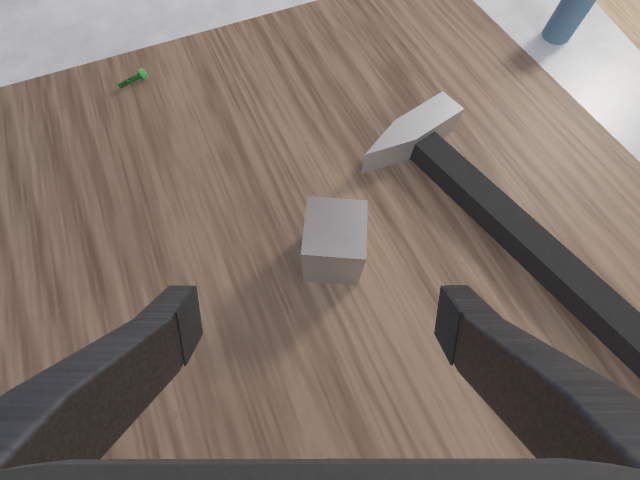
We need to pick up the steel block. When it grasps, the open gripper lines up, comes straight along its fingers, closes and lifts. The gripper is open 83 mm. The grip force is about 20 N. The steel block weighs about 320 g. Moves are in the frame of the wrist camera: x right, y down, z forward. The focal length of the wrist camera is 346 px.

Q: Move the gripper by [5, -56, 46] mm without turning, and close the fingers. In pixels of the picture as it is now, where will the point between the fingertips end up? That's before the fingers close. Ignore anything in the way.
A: [328, 175]

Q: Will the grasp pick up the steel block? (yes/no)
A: no
